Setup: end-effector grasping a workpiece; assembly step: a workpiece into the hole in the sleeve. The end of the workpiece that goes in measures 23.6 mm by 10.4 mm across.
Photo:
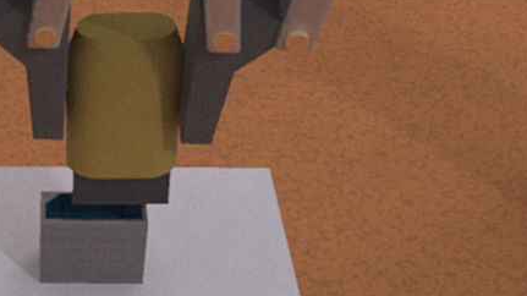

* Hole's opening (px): (93, 206)
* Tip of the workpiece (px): (119, 193)
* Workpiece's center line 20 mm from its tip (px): (122, 123)
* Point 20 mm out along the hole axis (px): (97, 139)
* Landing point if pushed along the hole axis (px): (118, 205)
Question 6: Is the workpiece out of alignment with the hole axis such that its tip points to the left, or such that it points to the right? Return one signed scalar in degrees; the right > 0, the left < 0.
2
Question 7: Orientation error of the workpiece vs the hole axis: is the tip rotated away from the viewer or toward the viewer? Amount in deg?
2° toward
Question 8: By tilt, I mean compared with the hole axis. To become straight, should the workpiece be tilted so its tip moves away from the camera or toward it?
It should be tilted so its tip moves away from the camera.
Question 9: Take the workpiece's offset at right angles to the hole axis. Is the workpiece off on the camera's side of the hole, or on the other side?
the other side
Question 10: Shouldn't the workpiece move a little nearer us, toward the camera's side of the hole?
Yes
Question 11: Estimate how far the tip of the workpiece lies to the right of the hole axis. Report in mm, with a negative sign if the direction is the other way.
6.3
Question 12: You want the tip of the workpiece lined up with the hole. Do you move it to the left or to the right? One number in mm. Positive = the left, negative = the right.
6.3
